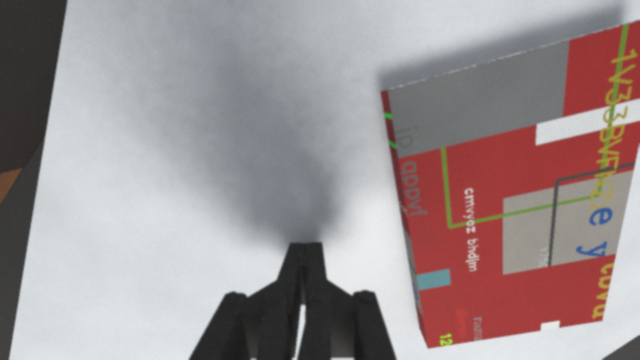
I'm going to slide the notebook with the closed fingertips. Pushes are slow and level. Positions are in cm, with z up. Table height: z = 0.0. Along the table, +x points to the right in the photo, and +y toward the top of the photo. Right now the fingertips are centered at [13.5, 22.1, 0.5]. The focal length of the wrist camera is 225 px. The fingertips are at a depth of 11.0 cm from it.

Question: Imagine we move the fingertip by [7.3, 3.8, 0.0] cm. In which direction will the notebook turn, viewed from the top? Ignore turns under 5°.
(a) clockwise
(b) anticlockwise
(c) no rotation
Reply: a

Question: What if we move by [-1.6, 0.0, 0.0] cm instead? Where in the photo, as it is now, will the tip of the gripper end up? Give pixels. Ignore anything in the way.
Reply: [274, 261]

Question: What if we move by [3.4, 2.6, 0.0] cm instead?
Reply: [381, 214]

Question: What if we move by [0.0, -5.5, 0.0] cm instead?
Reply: [309, 339]

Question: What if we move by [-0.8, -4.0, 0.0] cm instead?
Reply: [294, 321]

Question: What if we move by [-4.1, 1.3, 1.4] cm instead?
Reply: [206, 257]
